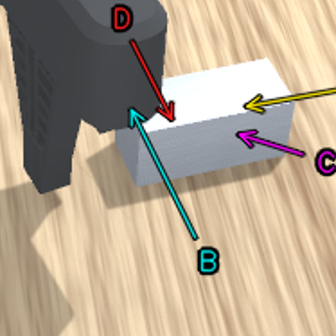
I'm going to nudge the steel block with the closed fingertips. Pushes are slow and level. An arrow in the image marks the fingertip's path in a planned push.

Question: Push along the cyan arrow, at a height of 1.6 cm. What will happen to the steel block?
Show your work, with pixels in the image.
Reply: The push goes from [195, 238] to [131, 110].
In the image, it goes mostly up.
The center of mass is at [202, 122].
The push's line passes left of the center of mass.
Pushing up, left of the center of mass, turns it clockwise.
Answer: It slides, and turns clockwise by about 50° (seen from above).
